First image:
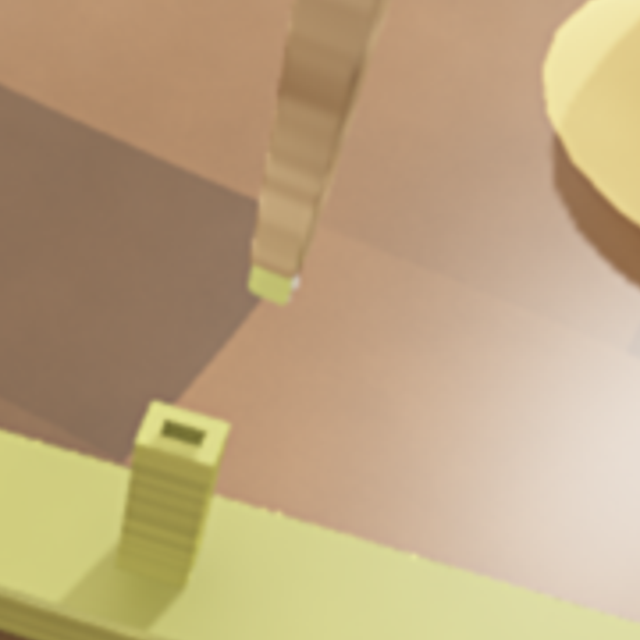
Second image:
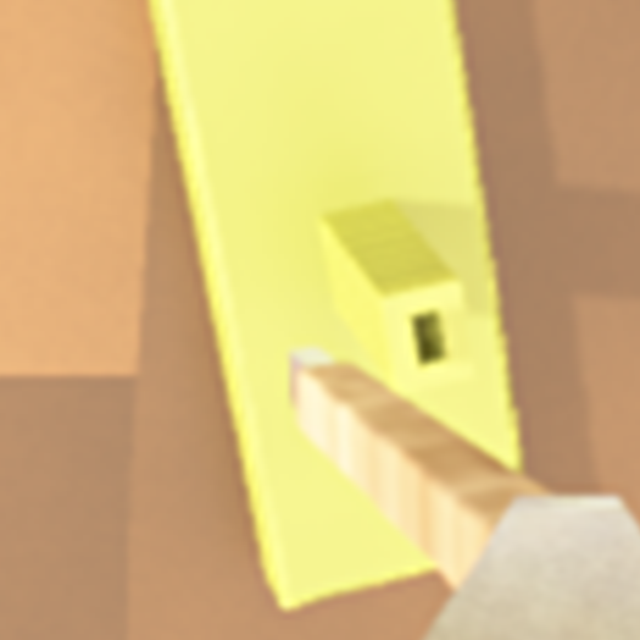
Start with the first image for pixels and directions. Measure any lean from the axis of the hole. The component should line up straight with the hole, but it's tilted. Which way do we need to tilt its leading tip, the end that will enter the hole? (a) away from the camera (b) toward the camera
b
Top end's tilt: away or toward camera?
toward
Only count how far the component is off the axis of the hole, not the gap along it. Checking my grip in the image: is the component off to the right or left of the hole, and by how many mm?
Right, 4.7 mm
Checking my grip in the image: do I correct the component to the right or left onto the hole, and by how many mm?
Left, 4.7 mm
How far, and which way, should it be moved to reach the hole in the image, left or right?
4.7 mm left
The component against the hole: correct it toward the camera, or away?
toward the camera
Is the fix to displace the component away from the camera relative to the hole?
No
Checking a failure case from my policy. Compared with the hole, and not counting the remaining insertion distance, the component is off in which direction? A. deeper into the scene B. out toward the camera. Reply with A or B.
A
